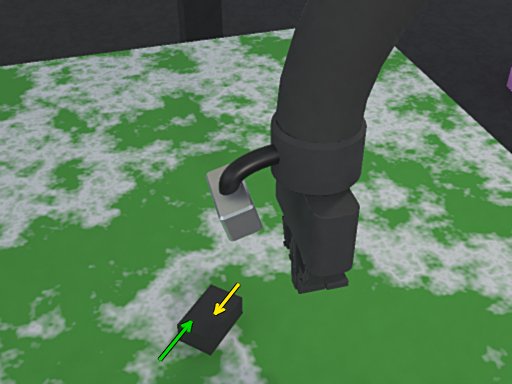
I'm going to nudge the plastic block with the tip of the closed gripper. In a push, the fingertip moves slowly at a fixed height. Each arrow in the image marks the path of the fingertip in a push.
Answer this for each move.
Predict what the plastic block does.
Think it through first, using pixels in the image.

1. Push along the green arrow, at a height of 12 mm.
Center of mass: (210, 318)
Path: (160, 359) to (190, 322)
Looking along the push, its line passes 13 mm left of the center of mass.
Pushing on the left turns it clockwise.
Answer: It slides, and turns clockwise by about 30° (seen from above).
